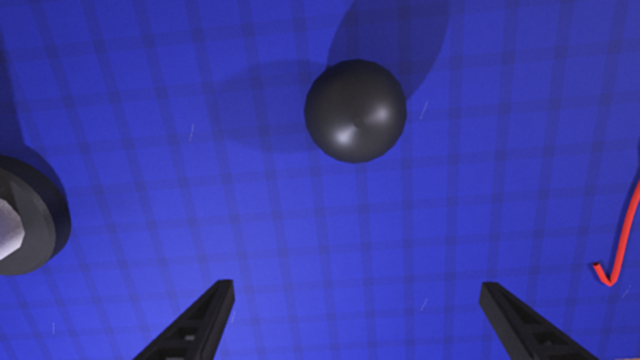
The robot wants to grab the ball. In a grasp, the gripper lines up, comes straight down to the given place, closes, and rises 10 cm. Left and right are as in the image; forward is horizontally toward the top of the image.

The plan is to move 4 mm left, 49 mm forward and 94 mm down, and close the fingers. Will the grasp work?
Yes.

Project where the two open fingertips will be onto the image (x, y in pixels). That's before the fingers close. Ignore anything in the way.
(261, 112) and (421, 112)
